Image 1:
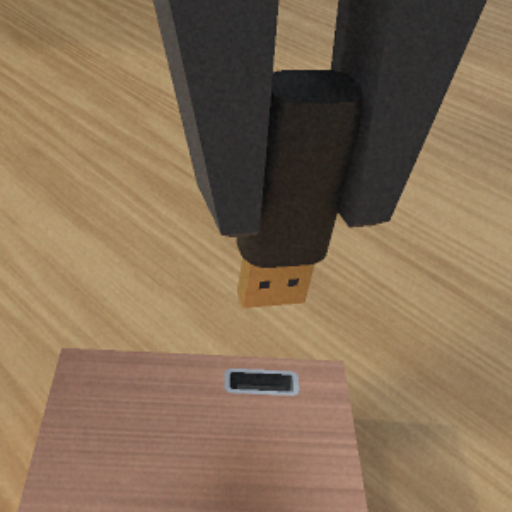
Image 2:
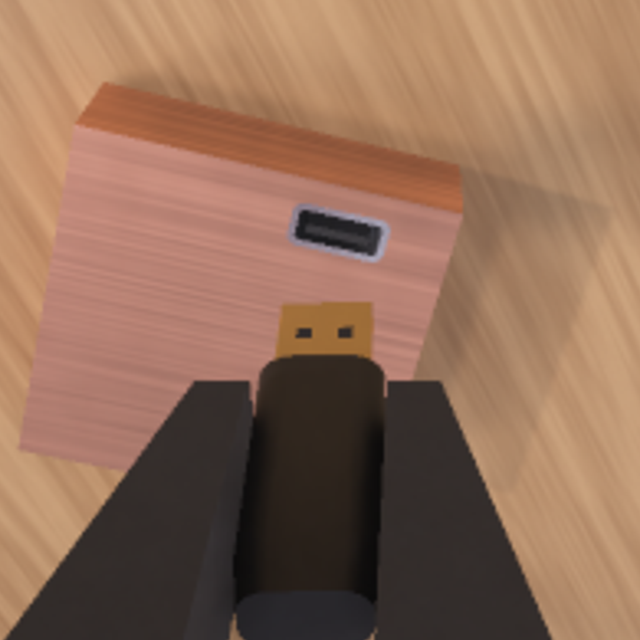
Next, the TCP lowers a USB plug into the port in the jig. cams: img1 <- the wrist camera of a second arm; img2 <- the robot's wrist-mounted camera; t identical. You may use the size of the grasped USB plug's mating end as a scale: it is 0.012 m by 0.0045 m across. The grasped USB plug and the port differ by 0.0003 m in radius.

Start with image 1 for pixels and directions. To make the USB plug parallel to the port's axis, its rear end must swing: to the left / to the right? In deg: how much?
4° left
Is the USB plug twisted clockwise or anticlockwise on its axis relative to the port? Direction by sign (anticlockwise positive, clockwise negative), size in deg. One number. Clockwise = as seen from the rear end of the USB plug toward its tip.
14
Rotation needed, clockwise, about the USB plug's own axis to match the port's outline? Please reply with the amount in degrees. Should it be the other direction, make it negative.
14
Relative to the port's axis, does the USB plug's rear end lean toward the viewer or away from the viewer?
toward
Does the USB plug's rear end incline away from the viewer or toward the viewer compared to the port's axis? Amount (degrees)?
8° toward
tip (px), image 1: (270,298)
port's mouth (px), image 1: (261,381)
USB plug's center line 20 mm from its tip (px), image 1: (288,210)
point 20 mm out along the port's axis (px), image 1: (270,300)
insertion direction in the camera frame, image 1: [-0.07, 0.78, 0.62]
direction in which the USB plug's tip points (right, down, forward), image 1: [-0.12, 0.68, 0.72]
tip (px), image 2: (327,314)
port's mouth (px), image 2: (338,232)
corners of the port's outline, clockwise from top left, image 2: (300,208), (384,227), (375,256), (293,238)
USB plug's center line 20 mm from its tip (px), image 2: (318,436)
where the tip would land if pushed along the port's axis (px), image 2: (338,233)
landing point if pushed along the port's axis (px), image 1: (261,382)
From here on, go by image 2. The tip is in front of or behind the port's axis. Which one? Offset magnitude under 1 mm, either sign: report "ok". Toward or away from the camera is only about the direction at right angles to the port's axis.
ok
